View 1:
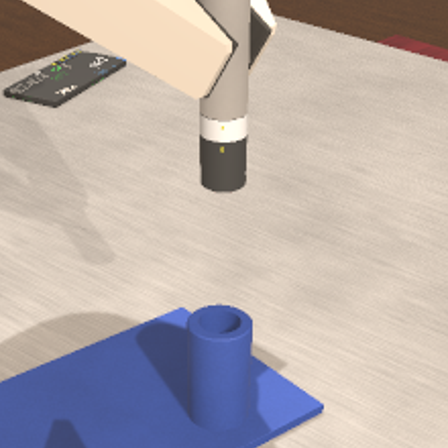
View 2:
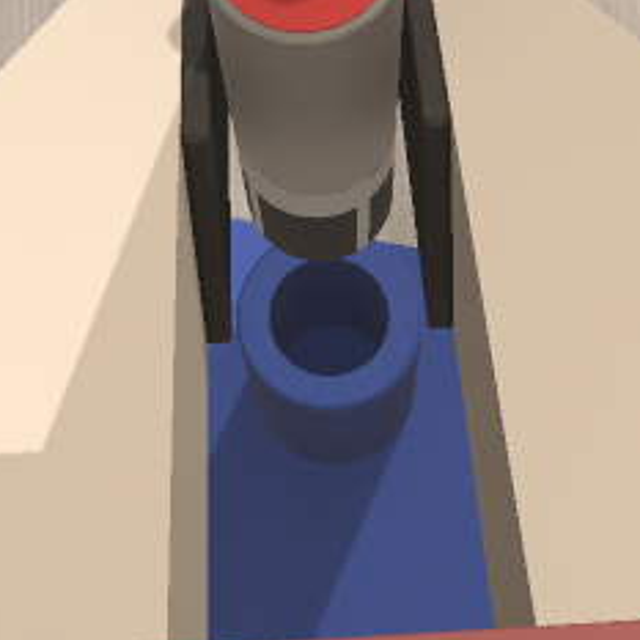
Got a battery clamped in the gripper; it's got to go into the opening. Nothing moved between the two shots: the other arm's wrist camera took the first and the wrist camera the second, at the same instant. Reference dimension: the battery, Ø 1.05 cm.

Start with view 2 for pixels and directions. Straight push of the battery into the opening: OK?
Yes. It's lined up and straight, so slide it straight in.
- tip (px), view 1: (223, 183)
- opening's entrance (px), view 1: (219, 321)
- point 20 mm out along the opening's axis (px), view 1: (221, 251)
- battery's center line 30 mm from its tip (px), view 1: (224, 47)
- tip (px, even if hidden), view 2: (319, 192)
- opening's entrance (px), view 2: (328, 316)
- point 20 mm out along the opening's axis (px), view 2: (324, 257)
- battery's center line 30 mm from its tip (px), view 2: (309, 43)
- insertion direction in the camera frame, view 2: [0.05, 0.37, 0.93]
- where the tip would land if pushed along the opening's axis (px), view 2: (329, 314)
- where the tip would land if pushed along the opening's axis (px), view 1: (220, 321)
